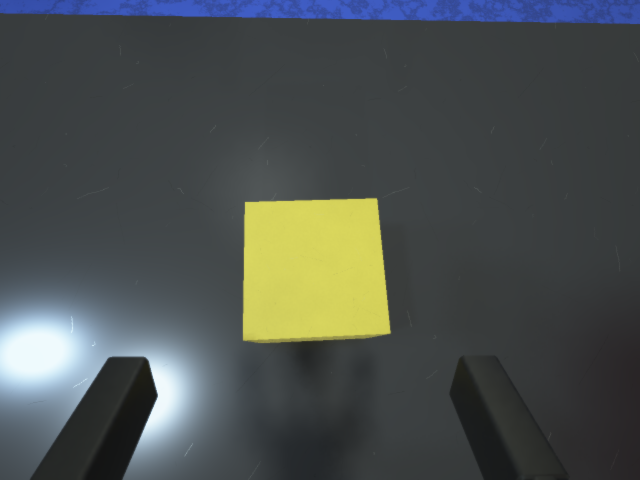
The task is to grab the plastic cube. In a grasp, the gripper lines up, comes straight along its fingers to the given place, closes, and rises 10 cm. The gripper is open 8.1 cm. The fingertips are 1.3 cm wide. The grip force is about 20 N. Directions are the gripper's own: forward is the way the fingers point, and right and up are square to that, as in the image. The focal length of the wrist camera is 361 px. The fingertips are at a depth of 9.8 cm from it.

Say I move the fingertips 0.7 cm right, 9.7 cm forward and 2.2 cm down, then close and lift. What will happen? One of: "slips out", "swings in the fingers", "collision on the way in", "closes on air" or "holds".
holds

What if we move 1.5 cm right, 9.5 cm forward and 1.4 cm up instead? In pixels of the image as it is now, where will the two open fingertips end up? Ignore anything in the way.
(254, 198) and (420, 200)

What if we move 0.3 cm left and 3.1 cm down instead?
(165, 449) and (425, 446)
